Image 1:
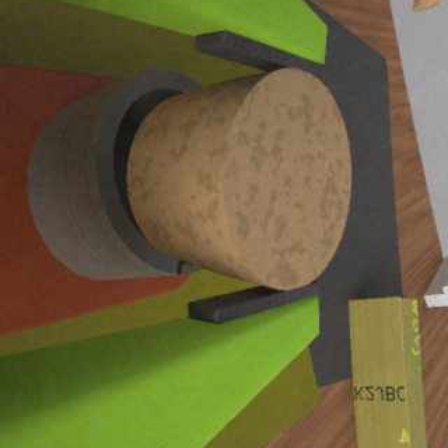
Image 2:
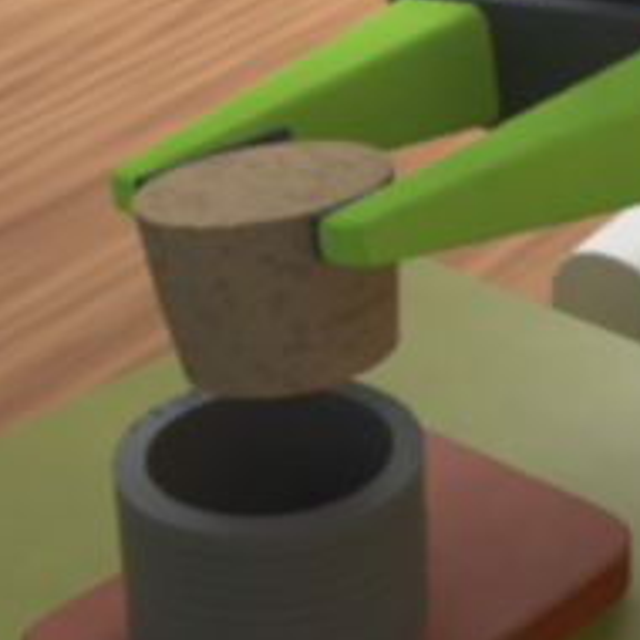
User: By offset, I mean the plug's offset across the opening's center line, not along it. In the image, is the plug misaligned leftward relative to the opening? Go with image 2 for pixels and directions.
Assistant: No
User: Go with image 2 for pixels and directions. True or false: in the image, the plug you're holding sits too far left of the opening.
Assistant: False
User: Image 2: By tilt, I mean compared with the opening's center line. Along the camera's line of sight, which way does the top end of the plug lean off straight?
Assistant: Away from the camera
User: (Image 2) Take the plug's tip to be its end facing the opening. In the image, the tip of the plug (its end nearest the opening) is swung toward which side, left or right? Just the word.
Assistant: right
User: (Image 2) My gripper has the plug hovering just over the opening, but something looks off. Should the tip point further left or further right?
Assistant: Further left.
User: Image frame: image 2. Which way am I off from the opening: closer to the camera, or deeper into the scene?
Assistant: Deeper into the scene.
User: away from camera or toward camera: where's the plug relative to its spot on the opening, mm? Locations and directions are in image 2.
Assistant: away from camera, 7 mm
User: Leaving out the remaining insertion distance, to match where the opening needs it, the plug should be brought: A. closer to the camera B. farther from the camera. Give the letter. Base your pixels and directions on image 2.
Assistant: A
